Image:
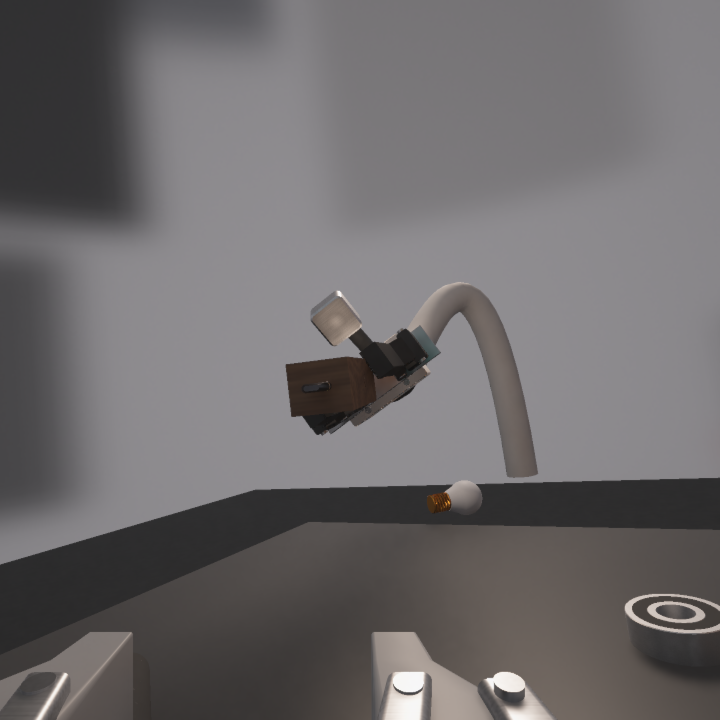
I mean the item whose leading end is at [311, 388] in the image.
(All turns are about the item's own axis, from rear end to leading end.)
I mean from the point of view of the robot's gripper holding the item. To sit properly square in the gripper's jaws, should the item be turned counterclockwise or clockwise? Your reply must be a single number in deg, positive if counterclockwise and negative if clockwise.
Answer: -29.7
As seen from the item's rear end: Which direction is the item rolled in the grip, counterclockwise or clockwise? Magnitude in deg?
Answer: counterclockwise, 29.7 deg
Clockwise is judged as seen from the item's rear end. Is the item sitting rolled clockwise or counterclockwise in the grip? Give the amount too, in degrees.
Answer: counterclockwise, 29.7 deg
